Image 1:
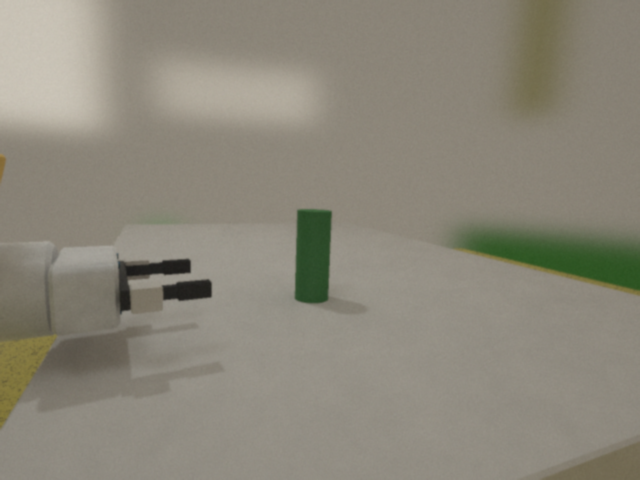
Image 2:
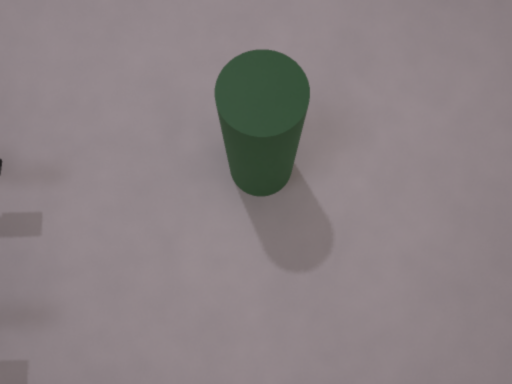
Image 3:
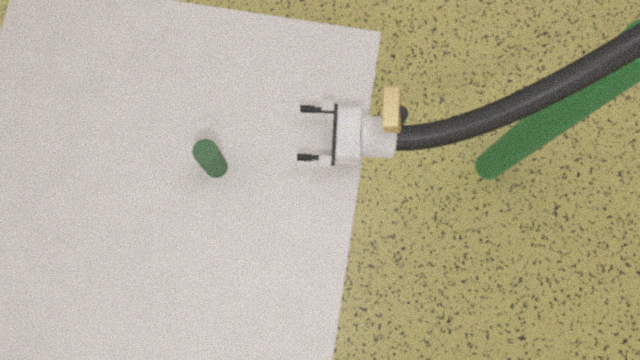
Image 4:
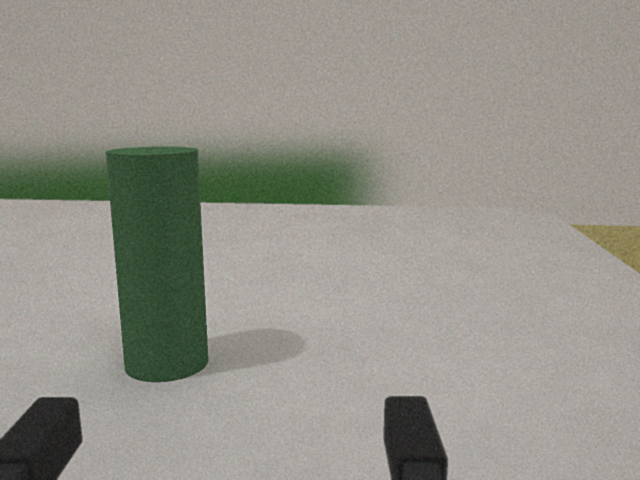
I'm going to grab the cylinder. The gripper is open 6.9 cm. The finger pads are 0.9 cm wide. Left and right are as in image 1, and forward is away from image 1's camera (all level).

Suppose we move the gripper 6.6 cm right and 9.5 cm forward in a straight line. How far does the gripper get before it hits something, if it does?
All the way
